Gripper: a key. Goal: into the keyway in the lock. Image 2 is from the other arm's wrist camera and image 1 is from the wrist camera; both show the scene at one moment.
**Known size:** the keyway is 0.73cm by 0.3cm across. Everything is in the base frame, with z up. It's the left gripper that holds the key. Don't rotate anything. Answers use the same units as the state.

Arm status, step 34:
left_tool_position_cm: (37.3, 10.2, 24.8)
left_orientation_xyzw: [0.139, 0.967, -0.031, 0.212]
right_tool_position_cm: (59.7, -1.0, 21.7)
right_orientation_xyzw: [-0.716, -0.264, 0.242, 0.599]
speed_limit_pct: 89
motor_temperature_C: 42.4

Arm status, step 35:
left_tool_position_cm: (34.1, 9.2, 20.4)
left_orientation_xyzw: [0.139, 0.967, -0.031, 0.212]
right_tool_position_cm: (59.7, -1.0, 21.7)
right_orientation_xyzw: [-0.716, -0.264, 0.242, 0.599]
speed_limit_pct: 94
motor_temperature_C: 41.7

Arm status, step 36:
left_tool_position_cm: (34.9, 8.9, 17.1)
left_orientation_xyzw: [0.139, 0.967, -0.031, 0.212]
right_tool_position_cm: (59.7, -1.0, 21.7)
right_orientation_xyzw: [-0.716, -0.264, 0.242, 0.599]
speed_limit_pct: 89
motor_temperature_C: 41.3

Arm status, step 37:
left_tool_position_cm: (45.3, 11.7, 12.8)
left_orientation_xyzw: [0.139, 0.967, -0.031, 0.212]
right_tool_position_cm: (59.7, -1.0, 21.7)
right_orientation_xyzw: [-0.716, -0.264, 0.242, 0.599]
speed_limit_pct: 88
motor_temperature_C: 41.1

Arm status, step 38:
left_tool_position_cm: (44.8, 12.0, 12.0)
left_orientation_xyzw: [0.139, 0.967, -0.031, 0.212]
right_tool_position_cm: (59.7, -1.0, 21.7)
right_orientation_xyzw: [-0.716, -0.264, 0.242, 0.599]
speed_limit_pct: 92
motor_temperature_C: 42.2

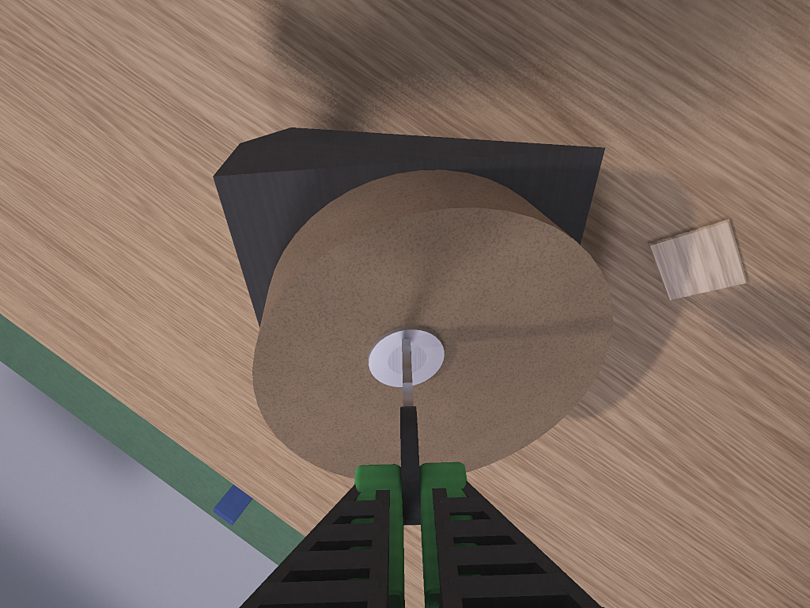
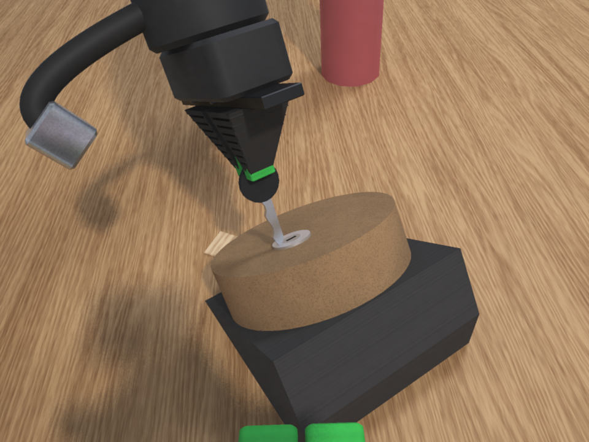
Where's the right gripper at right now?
(59.7, -1.0, 21.7)
